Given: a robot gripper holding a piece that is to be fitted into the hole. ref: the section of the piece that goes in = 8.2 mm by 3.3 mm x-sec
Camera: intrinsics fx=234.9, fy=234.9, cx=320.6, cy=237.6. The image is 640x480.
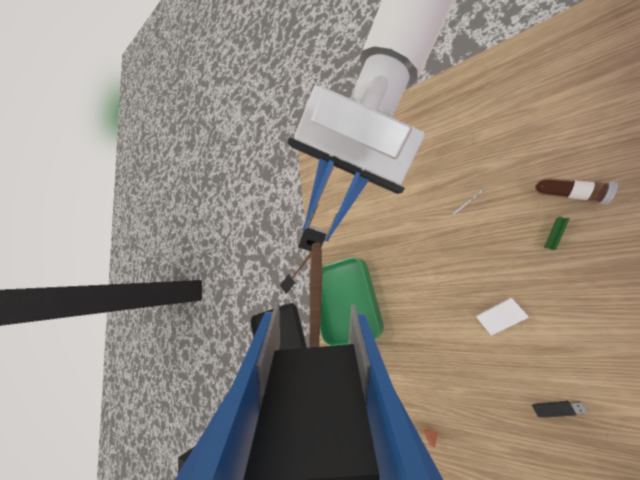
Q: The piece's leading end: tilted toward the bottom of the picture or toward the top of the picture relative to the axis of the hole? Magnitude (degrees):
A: Up, 9.1°
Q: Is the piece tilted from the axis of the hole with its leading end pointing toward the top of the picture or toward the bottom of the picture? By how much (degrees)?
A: Up, 9.1°
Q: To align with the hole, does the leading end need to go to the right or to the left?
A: Left
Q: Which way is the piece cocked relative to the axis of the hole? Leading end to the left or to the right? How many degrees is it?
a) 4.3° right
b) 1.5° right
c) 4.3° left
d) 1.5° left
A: c
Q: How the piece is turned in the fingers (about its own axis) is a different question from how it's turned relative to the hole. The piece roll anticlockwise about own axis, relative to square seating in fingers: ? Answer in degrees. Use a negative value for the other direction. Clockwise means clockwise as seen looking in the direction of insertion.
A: 7.0
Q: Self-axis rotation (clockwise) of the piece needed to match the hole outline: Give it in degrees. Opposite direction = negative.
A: 24.1
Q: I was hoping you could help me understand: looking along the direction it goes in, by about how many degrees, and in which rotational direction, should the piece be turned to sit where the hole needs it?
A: 24.1° clockwise
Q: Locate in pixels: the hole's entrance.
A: (311, 243)
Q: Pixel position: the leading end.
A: (316, 243)
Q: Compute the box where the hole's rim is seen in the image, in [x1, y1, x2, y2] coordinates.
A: [306, 239, 316, 246]
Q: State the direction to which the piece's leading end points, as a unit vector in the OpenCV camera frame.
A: [-0.01, -0.30, 0.95]
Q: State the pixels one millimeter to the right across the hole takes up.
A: 1.1
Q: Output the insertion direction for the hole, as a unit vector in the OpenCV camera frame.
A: [0.07, -0.14, 0.99]
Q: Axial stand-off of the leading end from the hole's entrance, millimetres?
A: Can't tell exactly when looking along the axis: probably 2 to 25 mm. A side view would help.
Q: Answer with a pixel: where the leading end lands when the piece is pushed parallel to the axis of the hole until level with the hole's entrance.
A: (317, 242)
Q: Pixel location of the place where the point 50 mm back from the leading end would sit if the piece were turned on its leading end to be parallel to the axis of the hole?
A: (310, 255)
